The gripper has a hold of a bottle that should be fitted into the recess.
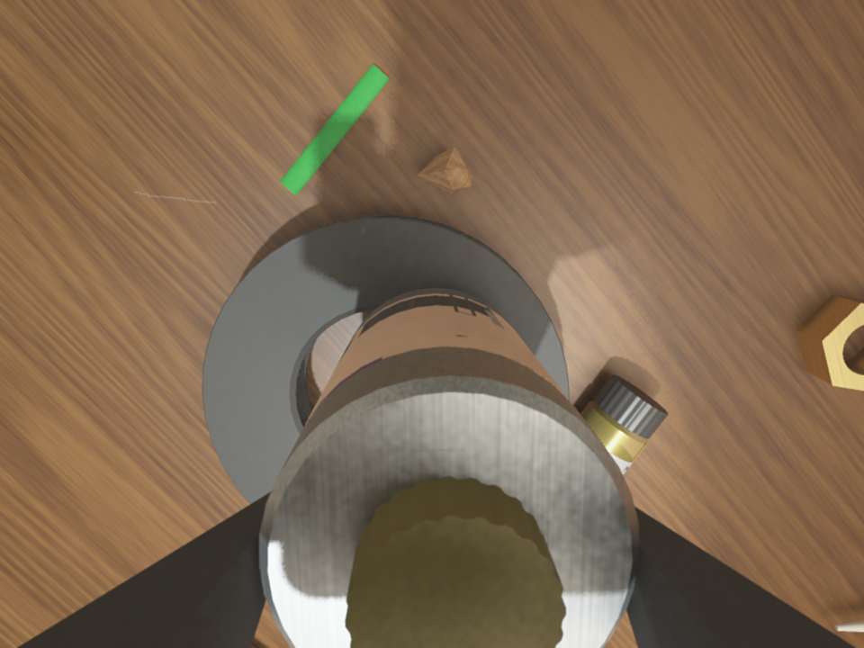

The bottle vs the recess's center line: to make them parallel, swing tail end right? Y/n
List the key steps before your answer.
Leading end at [435, 378]
50 mm back along its center line: [439, 432]
If it were straight, that would be at [431, 441]
The difference has a component of 6.5 px right
At about 3.88 px/mm, that's 6.5 / 3.88 = 1.7 mm
Its tail end leans asin(1.7 / 50) = 2° that way, so its leading end points left
=> No
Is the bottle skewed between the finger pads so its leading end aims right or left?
Left
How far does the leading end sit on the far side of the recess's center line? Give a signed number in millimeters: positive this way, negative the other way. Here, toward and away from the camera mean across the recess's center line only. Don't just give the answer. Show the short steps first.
Leading end at [435, 378], recess at [386, 399]
Gap along the axis ≈ 11.0 mm
Pushed straight in, it lands at [435, 368]
Its miss has a component of 39.5 px toward the camera
Scale that way ≈ 2.61 px/mm
Offset = 39.5 / 2.61 = 15.1 mm
=> -15.1
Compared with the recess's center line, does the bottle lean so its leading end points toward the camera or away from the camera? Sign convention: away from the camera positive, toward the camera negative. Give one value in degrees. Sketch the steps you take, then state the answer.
Leading end at [435, 378]
50 mm back along its center line: [439, 432]
If it were straight, that would be at [431, 441]
The difference has a component of 10.1 px toward the camera
At about 3.6 px/mm, that's 10.1 / 3.6 = 2.8 mm
Its tail end leans asin(2.8 / 50) = 3° that way, so its leading end points away from the camera
=> 3
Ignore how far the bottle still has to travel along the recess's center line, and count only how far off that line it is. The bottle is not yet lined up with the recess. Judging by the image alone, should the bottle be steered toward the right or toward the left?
Toward the left
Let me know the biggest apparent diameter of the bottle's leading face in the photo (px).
171 px
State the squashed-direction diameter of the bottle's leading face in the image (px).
164 px
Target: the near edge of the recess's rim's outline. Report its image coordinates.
[400, 311]
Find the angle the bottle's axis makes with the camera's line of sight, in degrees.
16°
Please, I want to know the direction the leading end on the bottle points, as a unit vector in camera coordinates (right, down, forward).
[-0.03, -0.19, 0.98]
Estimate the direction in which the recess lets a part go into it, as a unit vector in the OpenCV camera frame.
[0.02, -0.24, 0.97]
